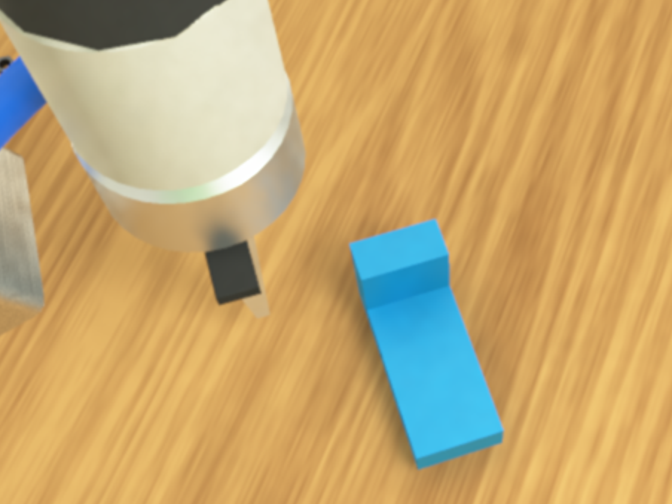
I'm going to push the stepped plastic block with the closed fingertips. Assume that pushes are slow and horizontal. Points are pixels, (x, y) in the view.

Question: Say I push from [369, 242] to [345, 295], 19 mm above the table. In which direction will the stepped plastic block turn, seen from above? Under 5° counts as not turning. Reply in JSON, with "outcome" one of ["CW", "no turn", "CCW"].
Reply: {"outcome": "CCW"}
